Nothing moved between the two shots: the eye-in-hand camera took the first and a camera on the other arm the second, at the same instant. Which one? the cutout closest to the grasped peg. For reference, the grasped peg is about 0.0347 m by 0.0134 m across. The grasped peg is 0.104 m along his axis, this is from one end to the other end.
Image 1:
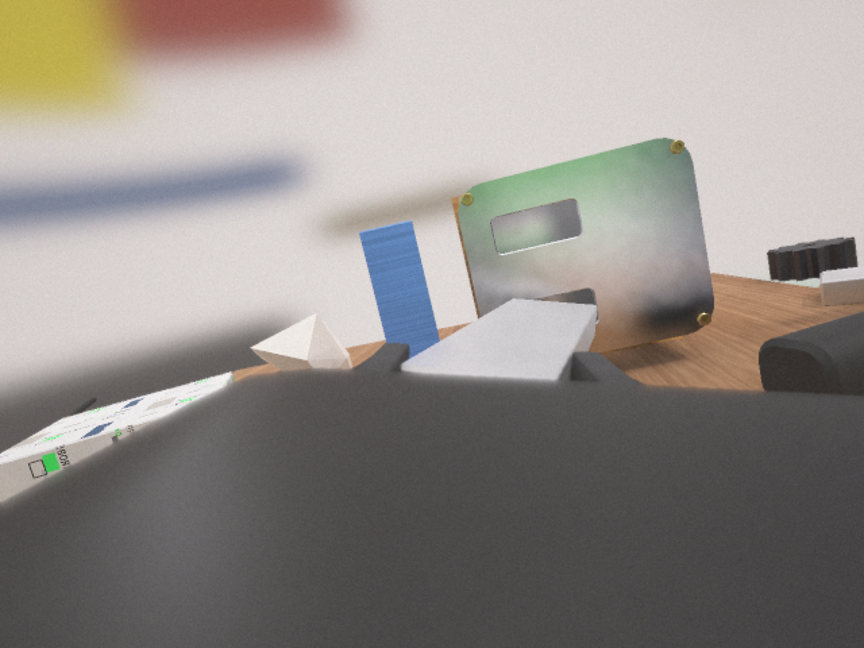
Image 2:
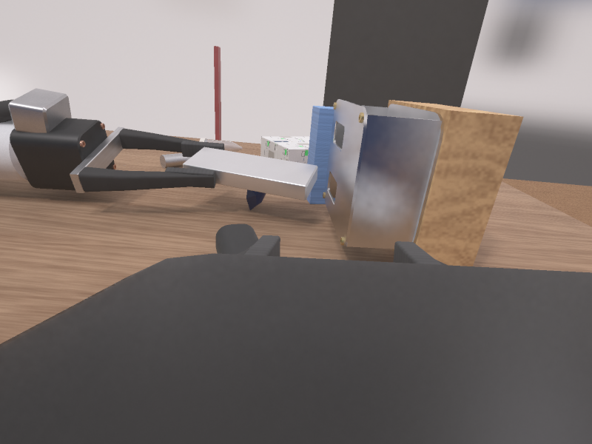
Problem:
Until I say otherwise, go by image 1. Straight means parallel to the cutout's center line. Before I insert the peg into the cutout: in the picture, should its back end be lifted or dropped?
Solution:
Lifted
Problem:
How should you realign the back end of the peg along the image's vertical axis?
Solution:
Tilt it up
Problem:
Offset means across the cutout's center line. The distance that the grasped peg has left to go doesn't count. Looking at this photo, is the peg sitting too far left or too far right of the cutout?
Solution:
It's sitting too far left.
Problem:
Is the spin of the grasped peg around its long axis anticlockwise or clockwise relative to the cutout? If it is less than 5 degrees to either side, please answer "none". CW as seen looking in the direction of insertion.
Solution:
clockwise
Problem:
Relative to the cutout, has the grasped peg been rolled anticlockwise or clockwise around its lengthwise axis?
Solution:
clockwise
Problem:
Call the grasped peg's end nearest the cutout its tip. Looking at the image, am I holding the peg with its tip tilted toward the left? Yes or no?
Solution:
No
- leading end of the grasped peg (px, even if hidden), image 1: (552, 317)
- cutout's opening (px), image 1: (553, 314)
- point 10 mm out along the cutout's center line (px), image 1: (557, 317)
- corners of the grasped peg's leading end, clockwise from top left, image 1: (514, 300), (594, 307), (591, 334), (513, 326)
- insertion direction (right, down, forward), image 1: [0.09, -0.15, 0.98]
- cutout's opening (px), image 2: (331, 187)
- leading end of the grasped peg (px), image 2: (312, 182)
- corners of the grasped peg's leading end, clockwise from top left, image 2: (317, 167), (317, 179), (306, 199), (307, 186)
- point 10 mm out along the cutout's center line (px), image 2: (319, 186)
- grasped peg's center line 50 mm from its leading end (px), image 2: (253, 172)
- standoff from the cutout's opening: 0.0151 m
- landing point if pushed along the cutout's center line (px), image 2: (331, 184)
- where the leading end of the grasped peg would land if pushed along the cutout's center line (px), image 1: (546, 312)
